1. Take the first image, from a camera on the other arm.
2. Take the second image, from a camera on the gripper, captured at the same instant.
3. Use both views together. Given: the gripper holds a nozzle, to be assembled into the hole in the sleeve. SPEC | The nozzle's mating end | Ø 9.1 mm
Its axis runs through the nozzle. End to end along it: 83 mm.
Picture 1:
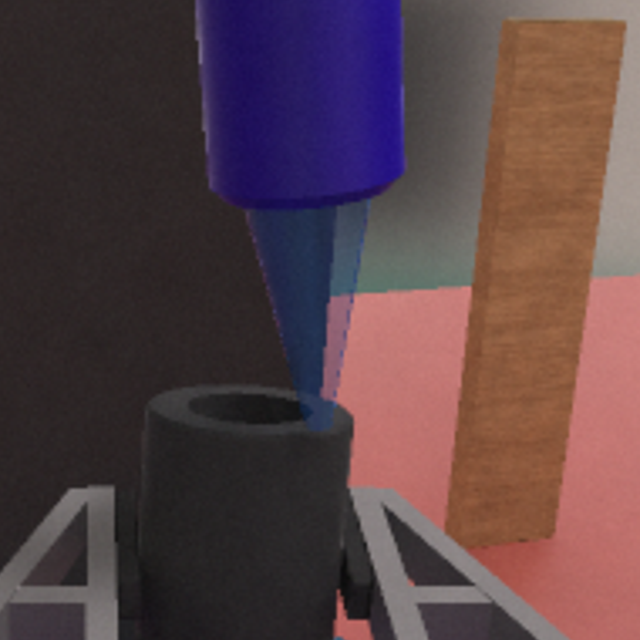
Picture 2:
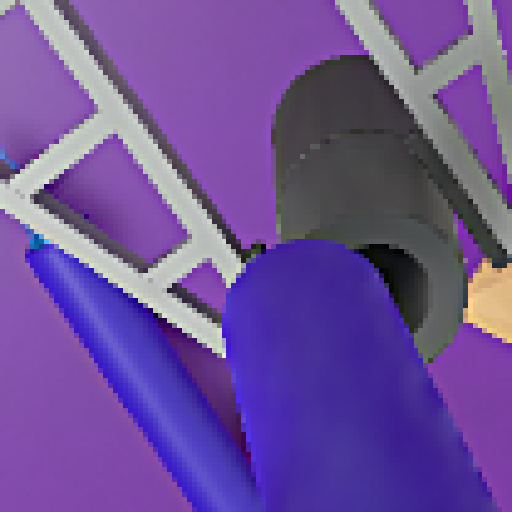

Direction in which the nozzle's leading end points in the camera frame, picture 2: [-0.04, -0.41, 0.91]
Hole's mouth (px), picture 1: (249, 408)
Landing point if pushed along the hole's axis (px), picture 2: (286, 264)
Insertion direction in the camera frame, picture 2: [0.02, -0.54, 0.84]
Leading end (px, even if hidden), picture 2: (286, 266)
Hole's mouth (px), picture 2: (374, 297)
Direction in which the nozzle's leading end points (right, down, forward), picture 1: [0.10, 0.91, 0.41]
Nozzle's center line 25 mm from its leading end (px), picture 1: (301, 78)
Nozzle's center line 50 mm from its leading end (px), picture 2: (353, 449)

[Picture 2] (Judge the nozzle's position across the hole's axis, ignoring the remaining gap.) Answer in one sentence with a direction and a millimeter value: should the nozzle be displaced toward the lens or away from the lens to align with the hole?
It should be displaced 4 mm away from the lens.
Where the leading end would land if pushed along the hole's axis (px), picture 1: (317, 433)
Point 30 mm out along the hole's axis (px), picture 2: (397, 457)
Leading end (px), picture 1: (318, 426)

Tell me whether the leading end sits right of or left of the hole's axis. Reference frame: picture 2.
Left

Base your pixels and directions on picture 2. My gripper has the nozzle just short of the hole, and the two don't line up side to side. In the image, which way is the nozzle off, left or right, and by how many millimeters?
Left, 7 mm
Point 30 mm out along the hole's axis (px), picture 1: (278, 2)

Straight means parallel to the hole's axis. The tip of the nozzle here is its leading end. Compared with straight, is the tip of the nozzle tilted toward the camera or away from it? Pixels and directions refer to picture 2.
The tip is tilted 8.3° away from the camera.

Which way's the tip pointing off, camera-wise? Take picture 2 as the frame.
Away from the camera.

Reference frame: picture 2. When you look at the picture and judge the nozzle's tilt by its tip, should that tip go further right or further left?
The tip should go further right.

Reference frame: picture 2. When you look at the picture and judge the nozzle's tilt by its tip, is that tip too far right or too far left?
The tip is too far left.

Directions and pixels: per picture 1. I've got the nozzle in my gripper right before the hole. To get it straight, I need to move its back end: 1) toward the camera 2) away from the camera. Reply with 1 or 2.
2

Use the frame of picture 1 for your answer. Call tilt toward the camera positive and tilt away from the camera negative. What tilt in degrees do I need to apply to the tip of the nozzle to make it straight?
+6.0°

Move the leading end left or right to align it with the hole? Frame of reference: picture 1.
Left
